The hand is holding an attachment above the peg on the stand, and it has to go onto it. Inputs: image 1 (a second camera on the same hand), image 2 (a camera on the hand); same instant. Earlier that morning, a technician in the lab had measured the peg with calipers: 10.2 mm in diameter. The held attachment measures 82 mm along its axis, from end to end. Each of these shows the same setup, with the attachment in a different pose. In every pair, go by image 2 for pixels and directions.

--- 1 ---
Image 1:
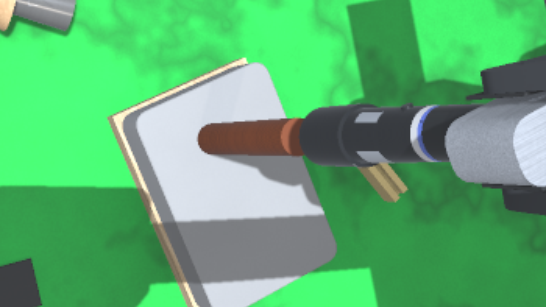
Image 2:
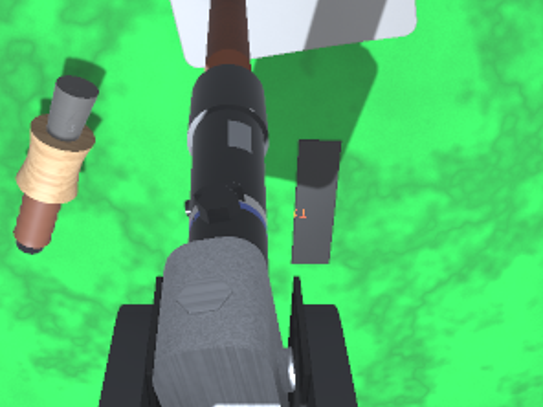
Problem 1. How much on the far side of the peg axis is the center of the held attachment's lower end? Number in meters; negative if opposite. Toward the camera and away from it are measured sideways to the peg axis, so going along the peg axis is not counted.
0.0000
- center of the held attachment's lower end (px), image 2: (228, 96)
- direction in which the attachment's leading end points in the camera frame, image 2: [0.00, -0.65, 0.76]
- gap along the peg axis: 0.0139 m

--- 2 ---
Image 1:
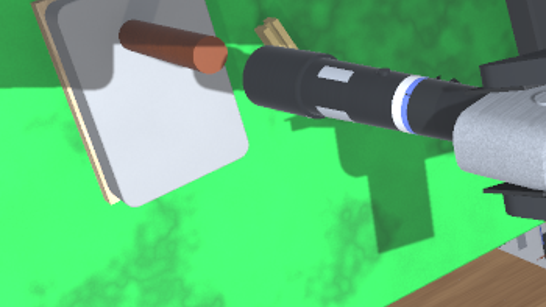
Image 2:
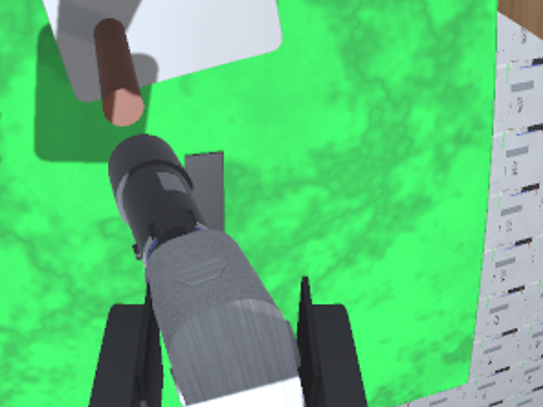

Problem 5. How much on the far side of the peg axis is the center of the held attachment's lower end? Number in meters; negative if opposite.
0.0002
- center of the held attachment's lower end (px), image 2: (142, 167)
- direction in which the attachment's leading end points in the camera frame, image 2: [-0.24, -0.45, 0.86]
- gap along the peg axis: 0.0306 m

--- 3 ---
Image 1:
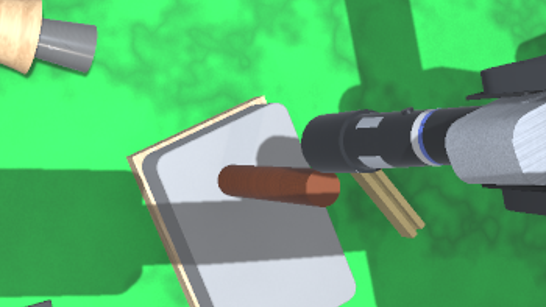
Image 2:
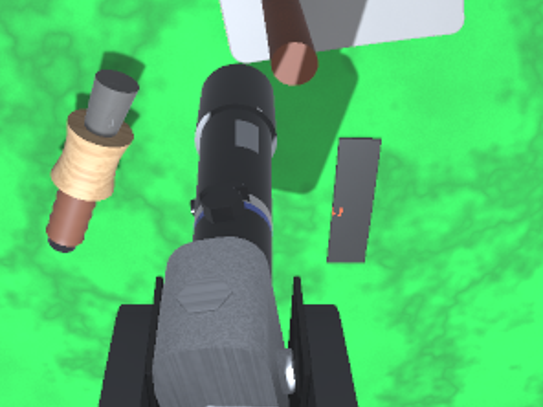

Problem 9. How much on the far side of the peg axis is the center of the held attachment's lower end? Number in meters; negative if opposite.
0.0009
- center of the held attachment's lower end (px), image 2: (237, 96)
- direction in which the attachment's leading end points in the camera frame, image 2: [0.03, -0.65, 0.76]
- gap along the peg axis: 0.0111 m

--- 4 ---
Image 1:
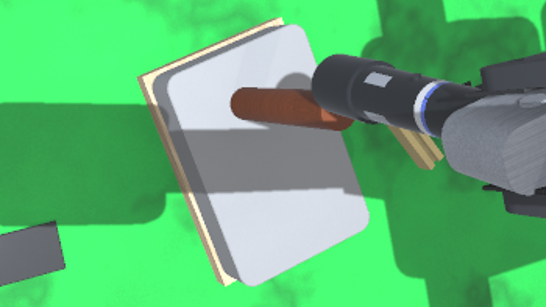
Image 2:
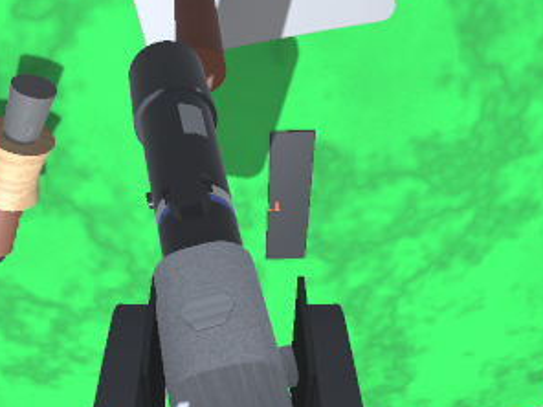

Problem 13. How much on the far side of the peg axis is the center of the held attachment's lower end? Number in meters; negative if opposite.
-0.0003
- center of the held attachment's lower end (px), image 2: (165, 73)
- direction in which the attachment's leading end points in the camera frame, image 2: [-0.17, -0.71, 0.69]
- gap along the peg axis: 0.0009 m
